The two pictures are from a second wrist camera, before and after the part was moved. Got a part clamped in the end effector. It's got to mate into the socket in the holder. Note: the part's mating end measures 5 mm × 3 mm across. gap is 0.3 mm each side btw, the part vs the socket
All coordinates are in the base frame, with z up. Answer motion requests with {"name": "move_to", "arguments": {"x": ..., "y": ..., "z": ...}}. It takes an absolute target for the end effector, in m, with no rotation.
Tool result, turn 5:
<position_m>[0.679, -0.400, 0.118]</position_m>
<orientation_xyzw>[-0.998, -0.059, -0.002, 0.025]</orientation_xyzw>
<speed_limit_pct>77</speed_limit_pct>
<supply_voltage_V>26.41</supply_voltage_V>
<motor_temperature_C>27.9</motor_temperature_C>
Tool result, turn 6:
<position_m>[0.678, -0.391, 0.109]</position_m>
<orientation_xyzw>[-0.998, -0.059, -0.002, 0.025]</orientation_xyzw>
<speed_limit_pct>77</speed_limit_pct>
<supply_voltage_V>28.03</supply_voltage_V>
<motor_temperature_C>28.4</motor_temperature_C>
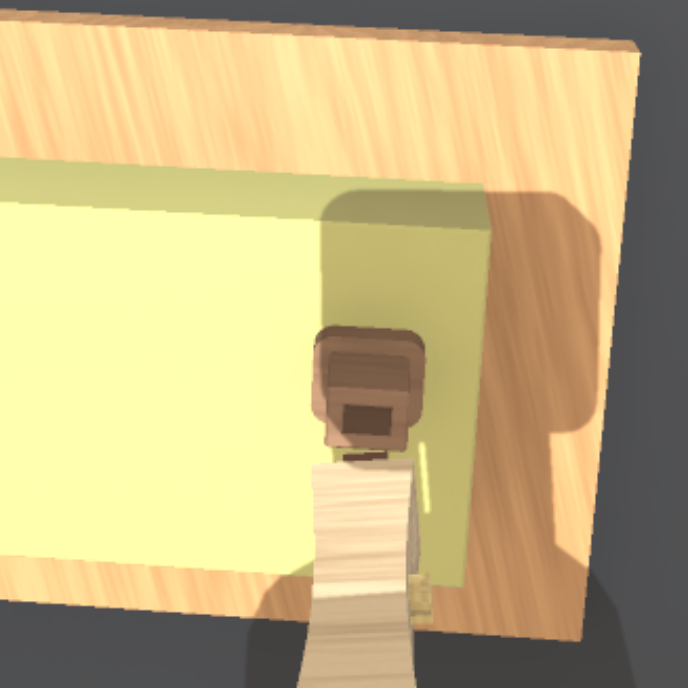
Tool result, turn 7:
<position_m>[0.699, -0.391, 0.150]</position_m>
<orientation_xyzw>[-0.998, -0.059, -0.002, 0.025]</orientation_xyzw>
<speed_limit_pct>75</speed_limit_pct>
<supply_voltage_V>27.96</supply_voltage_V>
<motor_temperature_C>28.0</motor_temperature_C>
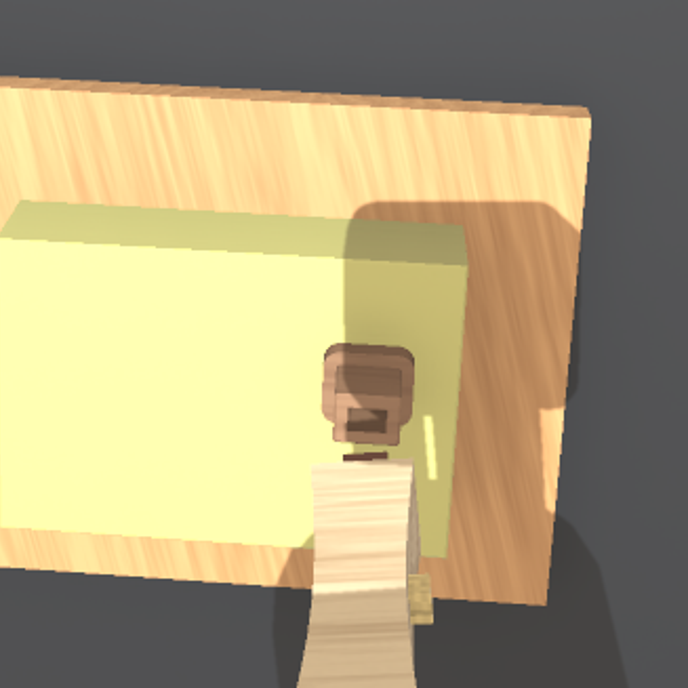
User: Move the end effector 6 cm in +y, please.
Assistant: {"name": "move_to", "arguments": {"x": 0.699, "y": -0.331, "z": 0.150}}
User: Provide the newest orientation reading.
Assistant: [-0.998, -0.059, -0.002, 0.025]
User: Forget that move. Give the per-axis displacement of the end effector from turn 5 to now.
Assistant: [0.020, 0.009, 0.032]
